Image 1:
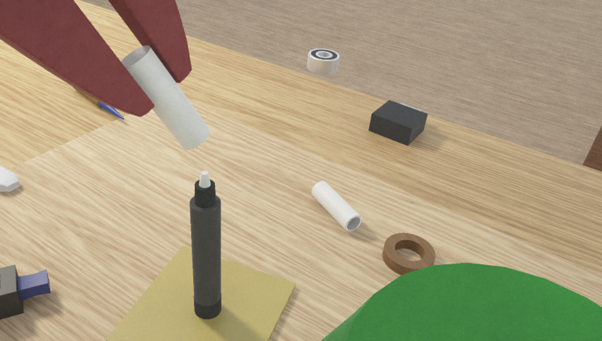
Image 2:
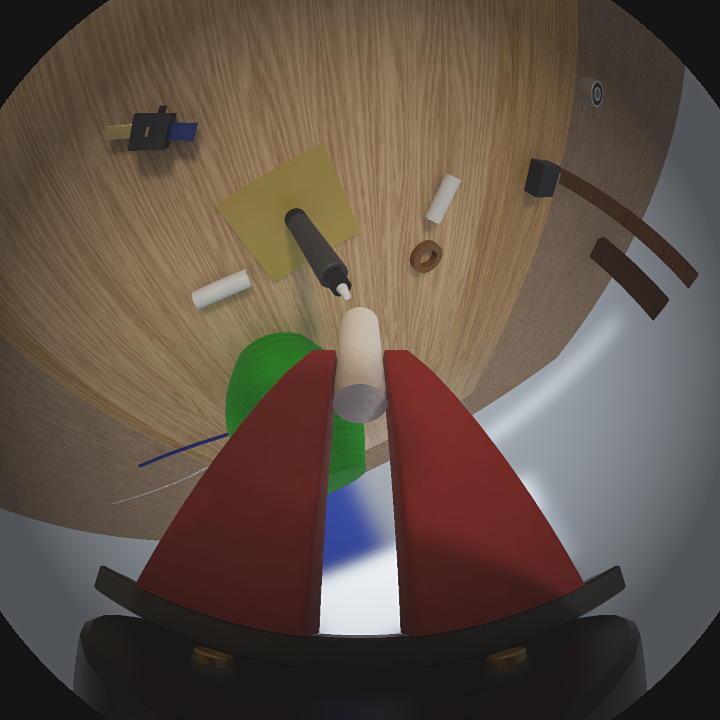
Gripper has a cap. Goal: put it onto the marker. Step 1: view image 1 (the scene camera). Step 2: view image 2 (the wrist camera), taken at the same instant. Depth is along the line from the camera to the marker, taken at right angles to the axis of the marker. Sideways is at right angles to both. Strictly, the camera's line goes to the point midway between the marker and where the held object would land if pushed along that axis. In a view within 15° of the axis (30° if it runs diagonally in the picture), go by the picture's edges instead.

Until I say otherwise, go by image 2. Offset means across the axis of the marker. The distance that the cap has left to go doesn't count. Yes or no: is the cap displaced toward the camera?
Yes

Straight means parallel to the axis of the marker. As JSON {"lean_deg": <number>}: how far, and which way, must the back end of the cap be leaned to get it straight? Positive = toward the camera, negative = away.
{"lean_deg": -27}

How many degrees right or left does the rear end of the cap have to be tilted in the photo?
14° right.

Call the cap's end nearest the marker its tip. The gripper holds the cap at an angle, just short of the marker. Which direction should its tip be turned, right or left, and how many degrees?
Left, 14 degrees

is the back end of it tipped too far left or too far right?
left

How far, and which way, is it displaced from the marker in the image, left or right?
1.6 mm left

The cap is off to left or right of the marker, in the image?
Left

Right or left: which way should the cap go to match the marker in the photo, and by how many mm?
Right, 1.6 mm
